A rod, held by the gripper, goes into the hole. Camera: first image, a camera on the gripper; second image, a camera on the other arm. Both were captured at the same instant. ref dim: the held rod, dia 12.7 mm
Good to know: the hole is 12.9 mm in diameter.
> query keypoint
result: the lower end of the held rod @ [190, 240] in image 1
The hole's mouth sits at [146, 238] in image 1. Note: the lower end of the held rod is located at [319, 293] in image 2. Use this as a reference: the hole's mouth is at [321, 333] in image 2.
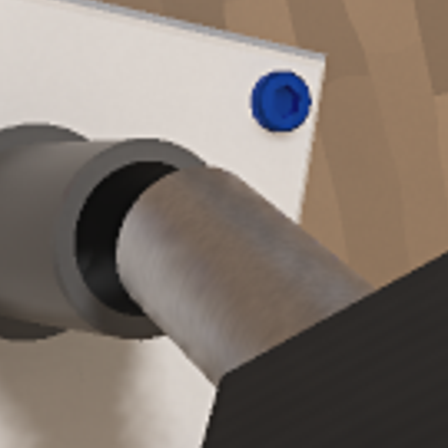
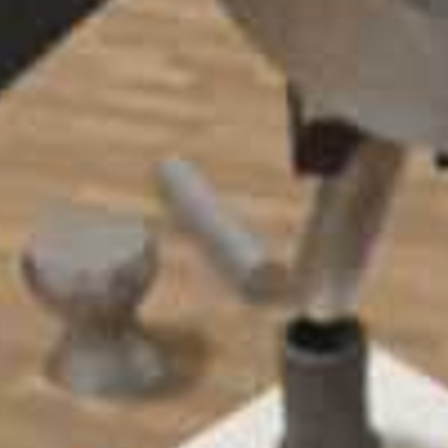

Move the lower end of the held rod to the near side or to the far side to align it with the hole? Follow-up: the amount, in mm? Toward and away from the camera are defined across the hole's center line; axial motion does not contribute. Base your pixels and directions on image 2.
0.0 mm

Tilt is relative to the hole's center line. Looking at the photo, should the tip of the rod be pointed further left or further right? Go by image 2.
It should be pointed further right.

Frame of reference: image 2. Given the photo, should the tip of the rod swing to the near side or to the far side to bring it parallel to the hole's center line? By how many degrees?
12 degrees to the near side
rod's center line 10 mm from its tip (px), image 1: [241, 288]
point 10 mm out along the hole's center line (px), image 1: [195, 241]
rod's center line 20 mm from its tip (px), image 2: [346, 216]
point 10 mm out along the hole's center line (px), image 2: [319, 289]
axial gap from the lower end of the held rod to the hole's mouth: 9.1 mm
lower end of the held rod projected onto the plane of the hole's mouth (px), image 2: [321, 333]
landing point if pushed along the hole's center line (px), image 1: [146, 238]

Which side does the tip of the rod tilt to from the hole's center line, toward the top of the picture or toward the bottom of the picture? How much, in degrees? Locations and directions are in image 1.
19 degrees up

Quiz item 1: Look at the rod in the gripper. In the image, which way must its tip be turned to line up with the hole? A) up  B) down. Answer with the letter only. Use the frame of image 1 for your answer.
B
